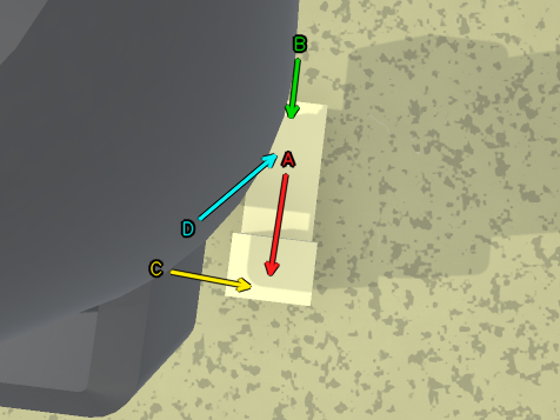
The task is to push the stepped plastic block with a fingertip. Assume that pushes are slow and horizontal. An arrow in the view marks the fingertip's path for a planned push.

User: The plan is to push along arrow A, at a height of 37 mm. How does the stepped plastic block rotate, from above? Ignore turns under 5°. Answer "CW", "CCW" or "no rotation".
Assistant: no rotation
